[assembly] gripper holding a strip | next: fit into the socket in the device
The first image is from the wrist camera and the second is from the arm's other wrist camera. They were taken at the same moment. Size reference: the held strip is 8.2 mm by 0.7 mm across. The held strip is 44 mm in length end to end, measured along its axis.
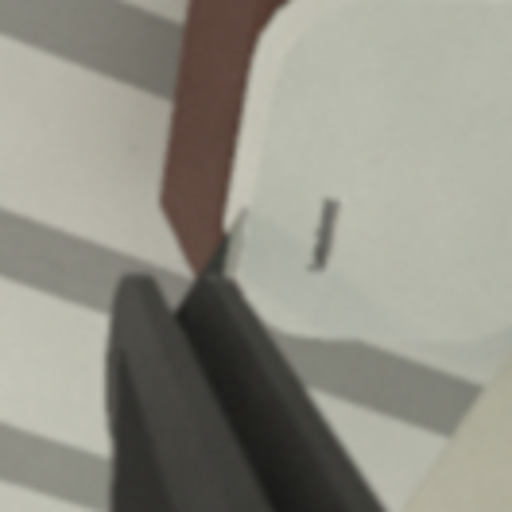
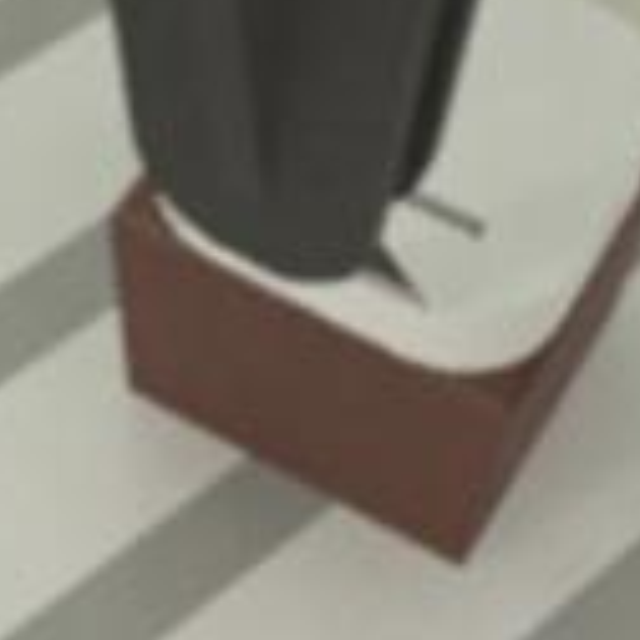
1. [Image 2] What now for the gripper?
Tilt the strip's tail end 10.2° to the right and 22.5° away from the viewer, pivoting on its tip. Move the strip 3.1 mm to the right and 9.9 mm away from the viewer. Then guide it straight in.
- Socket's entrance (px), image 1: (325, 236)
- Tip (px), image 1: (240, 239)
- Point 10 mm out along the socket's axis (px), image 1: (351, 270)
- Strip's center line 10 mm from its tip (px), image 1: (223, 265)
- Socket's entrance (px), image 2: (436, 206)
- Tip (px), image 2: (386, 290)
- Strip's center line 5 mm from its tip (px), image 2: (377, 278)
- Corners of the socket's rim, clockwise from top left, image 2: (395, 176), (488, 221), (478, 237), (385, 191)
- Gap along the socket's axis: 0.4 mm
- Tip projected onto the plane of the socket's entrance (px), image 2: (386, 293)
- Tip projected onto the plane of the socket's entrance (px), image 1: (239, 237)
